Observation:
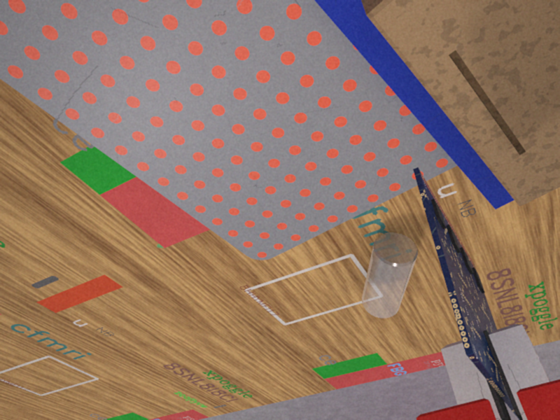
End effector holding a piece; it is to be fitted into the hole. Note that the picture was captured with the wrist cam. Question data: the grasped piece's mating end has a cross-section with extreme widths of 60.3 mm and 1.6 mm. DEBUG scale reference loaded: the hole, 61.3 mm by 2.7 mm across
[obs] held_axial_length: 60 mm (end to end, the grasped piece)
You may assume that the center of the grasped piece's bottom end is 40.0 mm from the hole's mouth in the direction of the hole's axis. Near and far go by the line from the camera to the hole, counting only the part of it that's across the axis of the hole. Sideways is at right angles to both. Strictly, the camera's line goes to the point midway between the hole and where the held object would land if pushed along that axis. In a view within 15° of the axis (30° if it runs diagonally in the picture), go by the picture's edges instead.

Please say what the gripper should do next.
Twist the piece 9.9° counterclockwise, as seen from its back end. Shift the piece 29.8 mm right and 4.5 mm closer to the camera. Then guide it straight in.
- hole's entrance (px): (490, 107)
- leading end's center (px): (447, 221)
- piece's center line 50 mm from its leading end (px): (491, 359)
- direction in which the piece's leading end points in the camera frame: [0.01, -0.73, 0.68]
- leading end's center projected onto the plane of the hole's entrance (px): (420, 150)
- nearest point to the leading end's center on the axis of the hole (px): (533, 177)
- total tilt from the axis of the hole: 1.7°
